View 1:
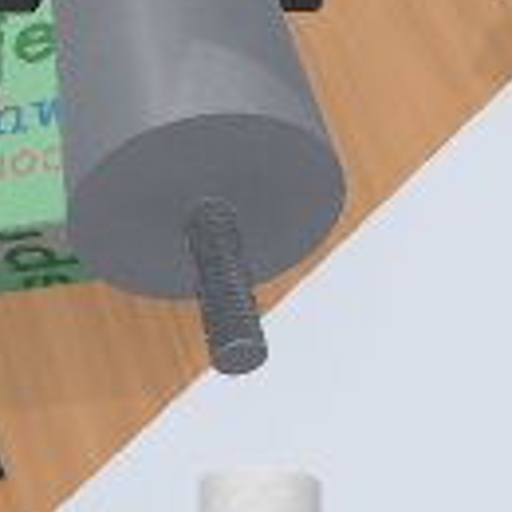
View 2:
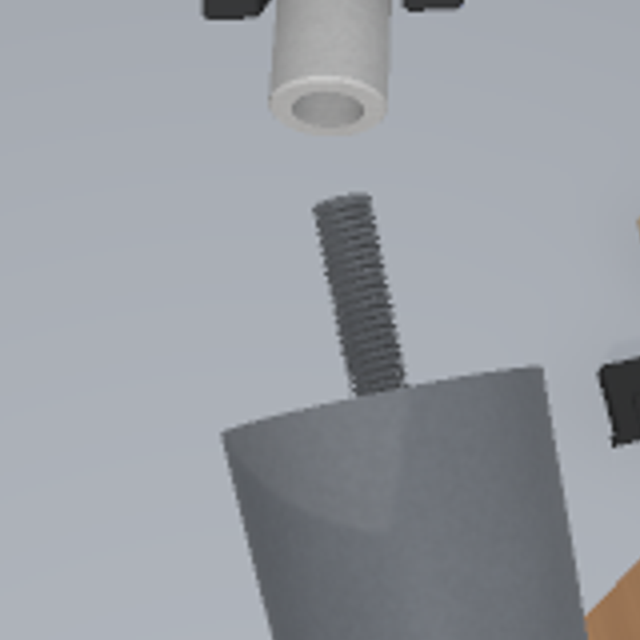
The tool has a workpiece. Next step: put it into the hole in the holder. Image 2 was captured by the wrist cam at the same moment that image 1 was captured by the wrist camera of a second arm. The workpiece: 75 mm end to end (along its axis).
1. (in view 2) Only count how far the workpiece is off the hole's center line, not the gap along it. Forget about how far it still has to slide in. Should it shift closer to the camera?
No

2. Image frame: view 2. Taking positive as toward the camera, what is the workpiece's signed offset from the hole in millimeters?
+3.0 mm

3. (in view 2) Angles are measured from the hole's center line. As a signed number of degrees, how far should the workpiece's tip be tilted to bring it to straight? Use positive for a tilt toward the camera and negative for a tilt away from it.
-14°

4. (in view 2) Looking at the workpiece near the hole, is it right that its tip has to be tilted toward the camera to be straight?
No

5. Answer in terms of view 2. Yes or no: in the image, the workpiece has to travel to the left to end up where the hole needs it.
Yes

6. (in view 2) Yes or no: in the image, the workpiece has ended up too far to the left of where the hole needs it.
No

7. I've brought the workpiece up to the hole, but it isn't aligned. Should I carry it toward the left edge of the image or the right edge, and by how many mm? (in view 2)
The left edge, 1.8 mm

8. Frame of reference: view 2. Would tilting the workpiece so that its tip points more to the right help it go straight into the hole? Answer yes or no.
yes

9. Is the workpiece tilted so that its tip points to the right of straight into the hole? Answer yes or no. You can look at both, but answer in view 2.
no

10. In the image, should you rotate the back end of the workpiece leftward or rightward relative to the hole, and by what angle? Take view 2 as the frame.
Leftward, 13°
